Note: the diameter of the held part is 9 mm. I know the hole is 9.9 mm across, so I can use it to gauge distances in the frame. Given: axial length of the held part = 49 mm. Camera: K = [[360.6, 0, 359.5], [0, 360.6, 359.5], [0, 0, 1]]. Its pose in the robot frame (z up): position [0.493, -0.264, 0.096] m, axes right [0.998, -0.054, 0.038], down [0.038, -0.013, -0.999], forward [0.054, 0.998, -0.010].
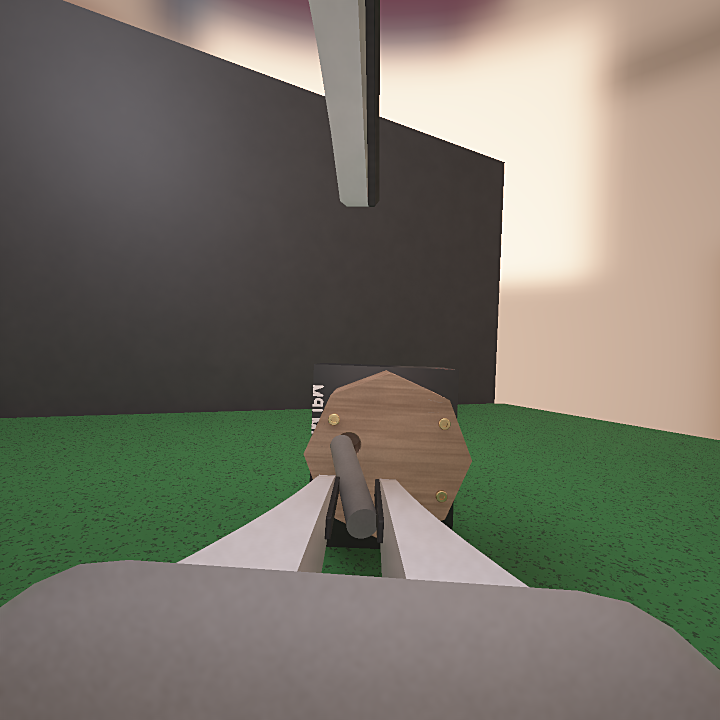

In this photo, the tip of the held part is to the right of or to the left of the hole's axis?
Left

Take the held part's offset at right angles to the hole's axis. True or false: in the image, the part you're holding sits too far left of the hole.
True

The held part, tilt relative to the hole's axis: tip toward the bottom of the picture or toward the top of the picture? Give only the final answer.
Up

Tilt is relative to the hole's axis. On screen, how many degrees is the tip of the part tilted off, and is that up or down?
11°, up

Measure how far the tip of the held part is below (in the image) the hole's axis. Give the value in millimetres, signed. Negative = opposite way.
0

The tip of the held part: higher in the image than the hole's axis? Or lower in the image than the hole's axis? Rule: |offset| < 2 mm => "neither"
neither

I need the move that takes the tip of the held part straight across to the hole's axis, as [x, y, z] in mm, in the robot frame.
[2.9, -0.2, -0.4]

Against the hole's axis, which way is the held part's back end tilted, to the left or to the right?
Right

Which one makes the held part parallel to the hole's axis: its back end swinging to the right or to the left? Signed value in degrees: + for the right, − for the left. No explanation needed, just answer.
-11

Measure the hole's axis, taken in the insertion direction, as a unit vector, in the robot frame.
[0.07, 1.00, 0.00]

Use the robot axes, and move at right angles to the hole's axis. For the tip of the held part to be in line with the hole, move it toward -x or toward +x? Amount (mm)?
+x, 3 mm

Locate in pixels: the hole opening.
[348, 444]

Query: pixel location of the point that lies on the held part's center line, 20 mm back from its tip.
[348, 470]

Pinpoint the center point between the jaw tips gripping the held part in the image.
[357, 485]

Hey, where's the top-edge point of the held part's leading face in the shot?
[341, 434]

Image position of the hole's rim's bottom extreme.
[348, 456]

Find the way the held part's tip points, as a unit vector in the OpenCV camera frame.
[-0.17, -0.21, 0.96]

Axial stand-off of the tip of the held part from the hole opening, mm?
Can't tell exactly when looking along the axis: probably 0 to 12 mm. A side view would settle it.

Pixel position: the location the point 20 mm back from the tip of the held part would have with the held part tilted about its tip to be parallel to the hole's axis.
[337, 459]

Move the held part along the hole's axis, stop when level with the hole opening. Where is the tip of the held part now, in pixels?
[341, 443]
